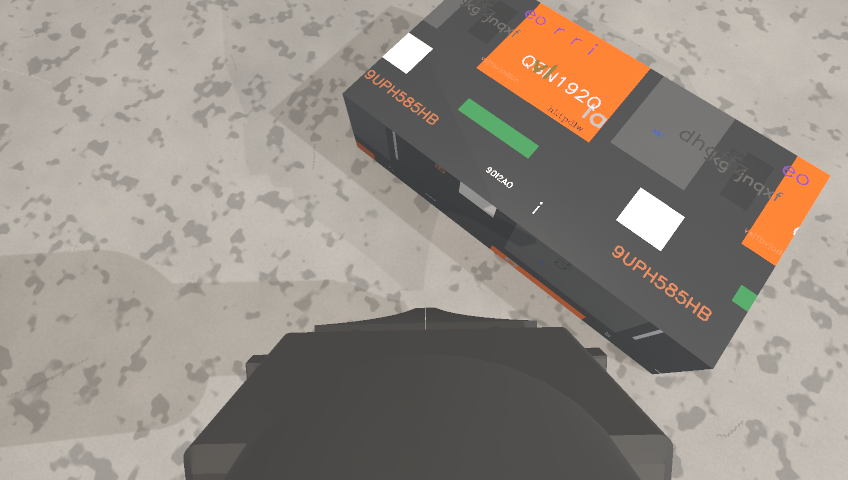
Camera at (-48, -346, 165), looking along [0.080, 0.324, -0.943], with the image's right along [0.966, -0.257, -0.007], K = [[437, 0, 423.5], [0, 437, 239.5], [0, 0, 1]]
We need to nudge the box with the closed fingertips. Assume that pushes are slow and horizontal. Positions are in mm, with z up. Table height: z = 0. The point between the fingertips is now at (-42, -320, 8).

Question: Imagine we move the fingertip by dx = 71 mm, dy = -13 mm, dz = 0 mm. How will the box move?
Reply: It slides, and turns counterclockwise by about 10° (seen from above).

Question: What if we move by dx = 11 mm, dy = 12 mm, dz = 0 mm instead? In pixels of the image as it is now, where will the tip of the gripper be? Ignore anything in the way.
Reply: (445, 275)
